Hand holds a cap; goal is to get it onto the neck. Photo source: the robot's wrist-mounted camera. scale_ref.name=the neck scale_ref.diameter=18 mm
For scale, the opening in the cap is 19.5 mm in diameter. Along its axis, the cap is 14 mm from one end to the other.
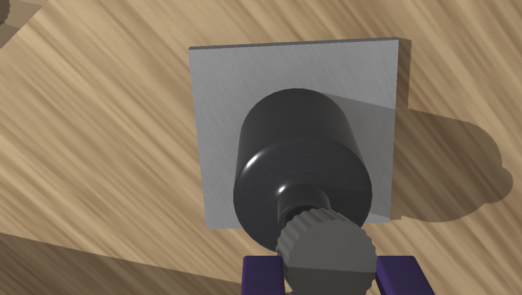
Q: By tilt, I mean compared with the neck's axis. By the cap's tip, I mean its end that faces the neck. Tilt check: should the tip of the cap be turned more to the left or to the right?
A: right
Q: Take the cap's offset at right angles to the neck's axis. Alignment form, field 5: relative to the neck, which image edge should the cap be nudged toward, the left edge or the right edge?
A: Left edge
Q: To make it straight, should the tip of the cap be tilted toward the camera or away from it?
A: The tip should be tilted 16° toward the camera.
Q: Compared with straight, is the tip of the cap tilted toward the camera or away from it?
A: The tip is tilted 16° away from the camera.
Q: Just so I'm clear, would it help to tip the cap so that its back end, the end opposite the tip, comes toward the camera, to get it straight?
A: No
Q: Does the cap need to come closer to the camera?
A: No.
